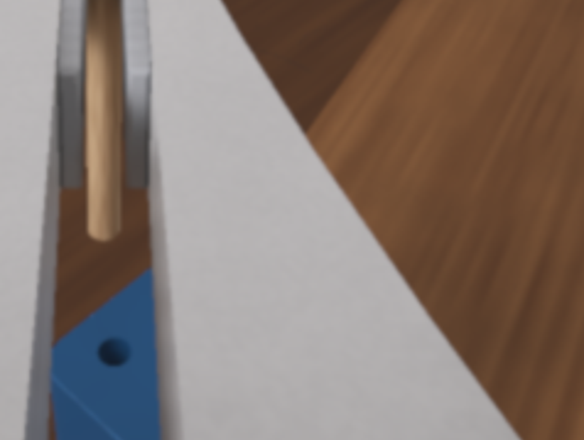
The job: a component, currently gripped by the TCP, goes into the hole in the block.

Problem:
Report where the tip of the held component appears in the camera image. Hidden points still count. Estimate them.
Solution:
(104, 228)
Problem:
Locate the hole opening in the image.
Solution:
(114, 351)
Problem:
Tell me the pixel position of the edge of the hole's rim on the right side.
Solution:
(131, 350)
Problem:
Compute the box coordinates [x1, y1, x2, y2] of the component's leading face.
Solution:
[88, 217, 119, 240]
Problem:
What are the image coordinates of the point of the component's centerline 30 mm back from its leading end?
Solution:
(104, 52)
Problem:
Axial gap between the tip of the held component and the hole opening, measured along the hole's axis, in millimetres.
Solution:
28 mm
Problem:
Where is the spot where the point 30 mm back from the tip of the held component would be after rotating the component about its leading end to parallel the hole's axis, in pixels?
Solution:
(90, 56)
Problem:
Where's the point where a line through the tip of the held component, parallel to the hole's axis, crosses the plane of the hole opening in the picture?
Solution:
(114, 363)
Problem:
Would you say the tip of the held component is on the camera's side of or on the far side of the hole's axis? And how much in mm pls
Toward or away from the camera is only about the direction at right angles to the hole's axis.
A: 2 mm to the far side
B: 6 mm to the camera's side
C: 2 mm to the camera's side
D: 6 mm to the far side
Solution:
C
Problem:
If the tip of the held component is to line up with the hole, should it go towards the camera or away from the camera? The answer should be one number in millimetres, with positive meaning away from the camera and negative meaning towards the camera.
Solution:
+2
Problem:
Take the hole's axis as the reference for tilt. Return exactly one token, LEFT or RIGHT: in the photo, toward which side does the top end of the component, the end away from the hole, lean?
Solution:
RIGHT
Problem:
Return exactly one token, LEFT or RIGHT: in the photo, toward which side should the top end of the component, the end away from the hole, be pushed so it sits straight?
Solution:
LEFT
